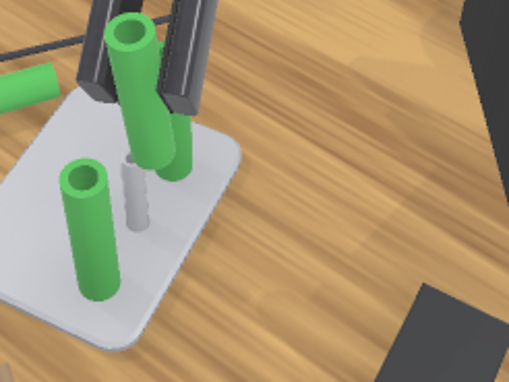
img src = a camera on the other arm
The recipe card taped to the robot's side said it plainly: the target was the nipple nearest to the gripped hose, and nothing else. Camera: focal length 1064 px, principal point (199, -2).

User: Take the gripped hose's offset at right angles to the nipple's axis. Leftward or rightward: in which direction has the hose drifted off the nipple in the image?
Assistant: Rightward
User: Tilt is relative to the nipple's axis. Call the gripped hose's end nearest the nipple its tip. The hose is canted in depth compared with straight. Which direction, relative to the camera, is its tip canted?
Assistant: Away from the camera
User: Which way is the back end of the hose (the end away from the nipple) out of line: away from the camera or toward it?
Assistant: Toward it
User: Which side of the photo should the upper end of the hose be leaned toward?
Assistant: The right.
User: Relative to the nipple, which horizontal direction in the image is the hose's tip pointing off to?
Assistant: Right
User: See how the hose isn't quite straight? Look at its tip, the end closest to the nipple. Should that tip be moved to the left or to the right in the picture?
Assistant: Left
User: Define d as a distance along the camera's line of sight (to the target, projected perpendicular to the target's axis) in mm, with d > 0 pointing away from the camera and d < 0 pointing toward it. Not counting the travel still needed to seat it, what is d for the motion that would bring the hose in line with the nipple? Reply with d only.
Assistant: 1.5
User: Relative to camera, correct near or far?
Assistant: Far
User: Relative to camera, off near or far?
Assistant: Near
